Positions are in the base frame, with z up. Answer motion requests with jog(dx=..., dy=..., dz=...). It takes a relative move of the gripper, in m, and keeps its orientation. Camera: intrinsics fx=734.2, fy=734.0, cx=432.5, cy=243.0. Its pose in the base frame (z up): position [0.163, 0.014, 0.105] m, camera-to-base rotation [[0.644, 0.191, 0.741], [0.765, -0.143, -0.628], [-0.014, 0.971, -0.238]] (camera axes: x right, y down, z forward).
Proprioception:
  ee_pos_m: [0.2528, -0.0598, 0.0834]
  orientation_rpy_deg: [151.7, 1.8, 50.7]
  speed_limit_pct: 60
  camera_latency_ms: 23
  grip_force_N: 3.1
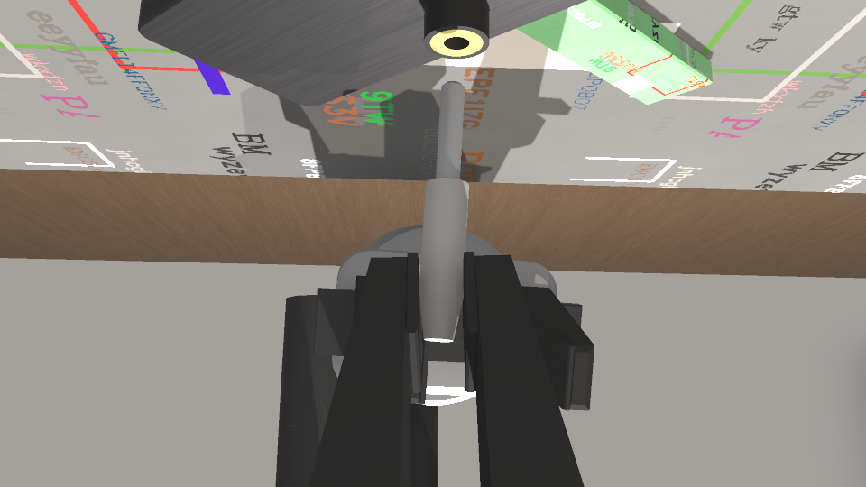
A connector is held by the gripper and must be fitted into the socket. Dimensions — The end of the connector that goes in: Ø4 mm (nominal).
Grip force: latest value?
3.1 N
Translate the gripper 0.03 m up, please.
jog(dx=0.0000, dy=0.0000, dz=0.0300)
